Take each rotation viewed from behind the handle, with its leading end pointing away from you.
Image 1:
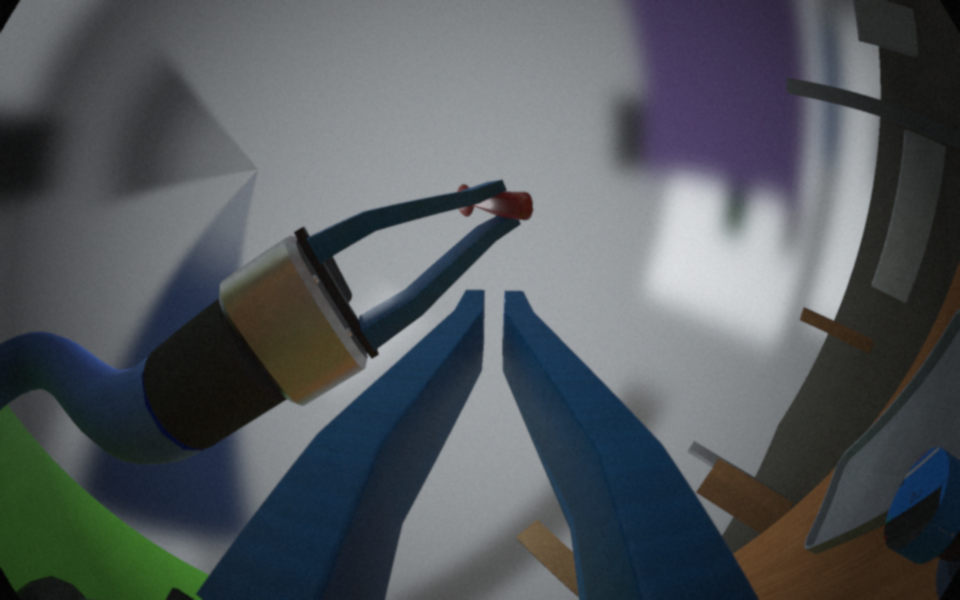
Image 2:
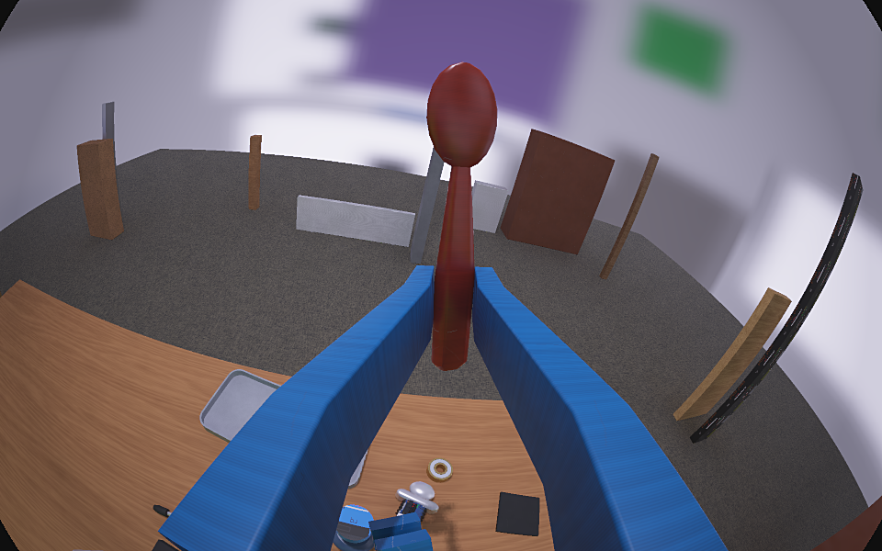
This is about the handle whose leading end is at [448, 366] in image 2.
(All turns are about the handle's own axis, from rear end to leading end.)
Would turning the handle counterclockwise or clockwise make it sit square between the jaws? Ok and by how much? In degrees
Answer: 20° clockwise
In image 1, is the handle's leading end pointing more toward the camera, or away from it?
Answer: toward
